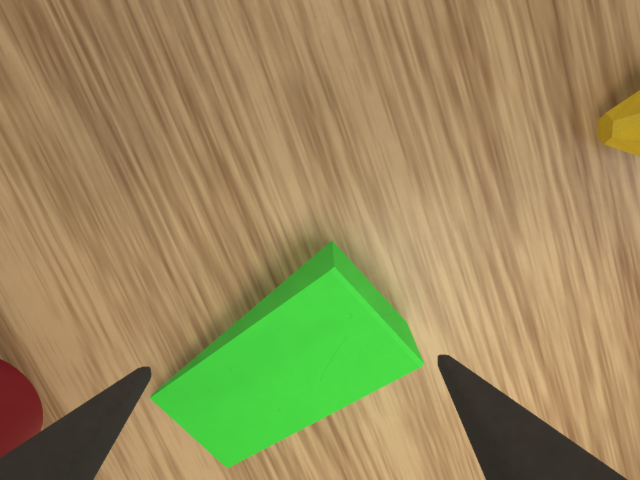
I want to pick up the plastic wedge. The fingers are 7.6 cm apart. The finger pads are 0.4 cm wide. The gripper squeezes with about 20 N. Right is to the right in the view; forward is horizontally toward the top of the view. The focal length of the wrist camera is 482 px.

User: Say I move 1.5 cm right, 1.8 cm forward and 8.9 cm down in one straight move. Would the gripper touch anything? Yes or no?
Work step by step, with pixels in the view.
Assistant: Path of the gripper's tip: [293, 366] to [338, 225]
Height above the table: 7.9 cm to -1.0 cm
After 8.2 cm, a finger hits the table at [426, 234].
Answer: Yes

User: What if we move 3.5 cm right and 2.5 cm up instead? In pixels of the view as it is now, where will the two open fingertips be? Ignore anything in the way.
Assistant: [271, 432] and [627, 419]

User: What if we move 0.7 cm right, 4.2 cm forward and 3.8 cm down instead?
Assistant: [200, 193] and [439, 183]
